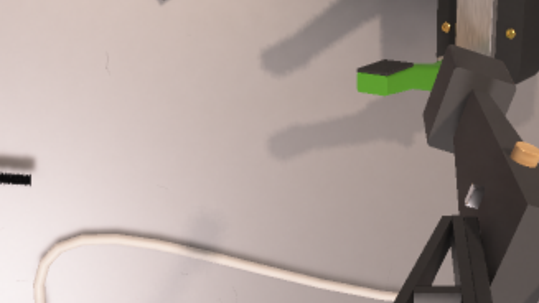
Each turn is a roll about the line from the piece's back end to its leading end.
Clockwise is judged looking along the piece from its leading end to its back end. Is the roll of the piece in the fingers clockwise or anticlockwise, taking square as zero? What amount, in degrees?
anticlockwise, 18 degrees
